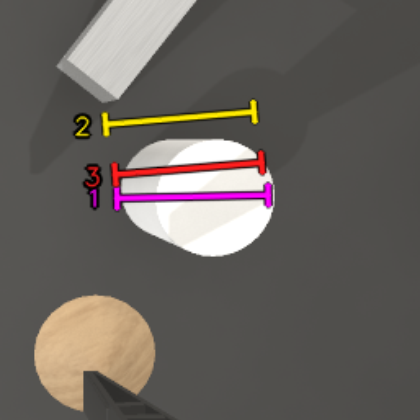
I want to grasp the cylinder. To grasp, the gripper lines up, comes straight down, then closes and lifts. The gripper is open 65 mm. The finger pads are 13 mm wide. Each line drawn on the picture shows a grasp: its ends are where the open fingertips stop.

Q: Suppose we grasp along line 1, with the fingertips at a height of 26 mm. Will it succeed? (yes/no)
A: yes
